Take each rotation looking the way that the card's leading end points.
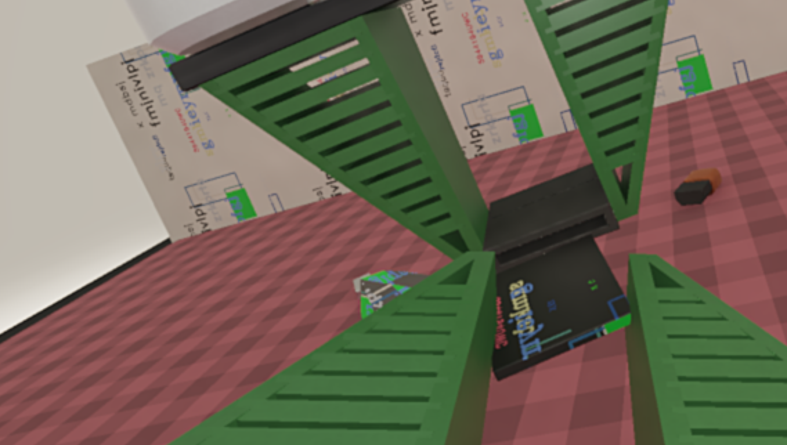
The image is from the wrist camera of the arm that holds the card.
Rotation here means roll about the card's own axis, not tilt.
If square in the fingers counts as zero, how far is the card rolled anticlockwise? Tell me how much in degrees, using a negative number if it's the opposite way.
21
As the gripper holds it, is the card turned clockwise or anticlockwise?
Anticlockwise
